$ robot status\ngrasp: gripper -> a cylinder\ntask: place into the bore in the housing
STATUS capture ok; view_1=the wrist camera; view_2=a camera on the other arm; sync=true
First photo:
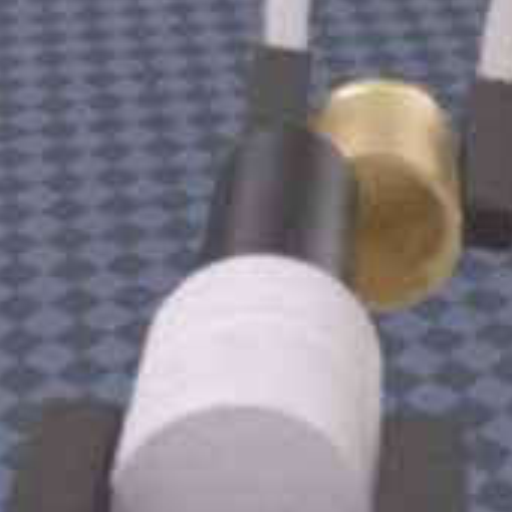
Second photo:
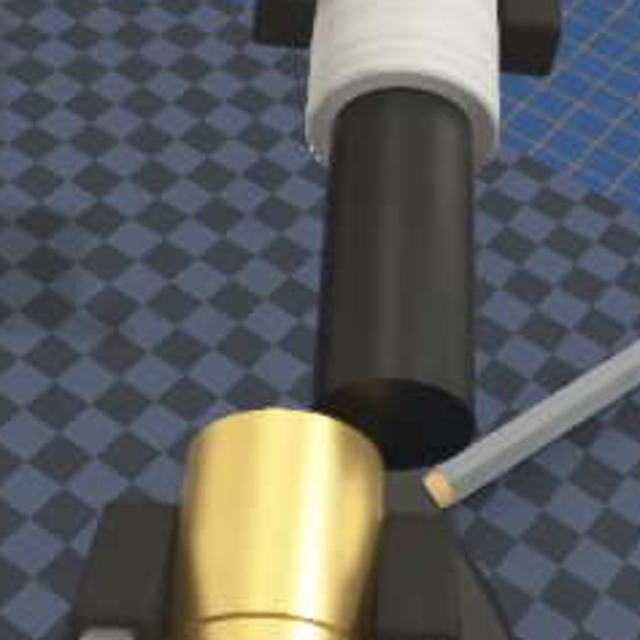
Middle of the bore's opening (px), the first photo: x=375, y=234
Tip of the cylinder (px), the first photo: x=286, y=195
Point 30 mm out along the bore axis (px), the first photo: x=370, y=358
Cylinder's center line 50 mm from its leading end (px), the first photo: x=255, y=419
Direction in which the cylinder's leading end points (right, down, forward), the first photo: [0.04, -0.23, 0.97]
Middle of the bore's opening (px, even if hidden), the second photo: x=285, y=464
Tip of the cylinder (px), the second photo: x=392, y=426
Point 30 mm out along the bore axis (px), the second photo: x=303, y=234
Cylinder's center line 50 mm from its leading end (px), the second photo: x=404, y=70
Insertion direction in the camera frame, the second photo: [-0.05, 0.70, -0.71]
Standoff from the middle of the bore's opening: 2 mm
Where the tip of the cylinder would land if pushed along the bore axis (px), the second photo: x=392, y=446
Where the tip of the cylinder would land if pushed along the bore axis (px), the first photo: x=288, y=187
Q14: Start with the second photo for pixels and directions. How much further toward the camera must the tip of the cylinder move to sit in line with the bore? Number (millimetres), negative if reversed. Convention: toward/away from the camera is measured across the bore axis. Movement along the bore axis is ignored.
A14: -5
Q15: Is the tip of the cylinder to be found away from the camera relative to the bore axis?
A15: No
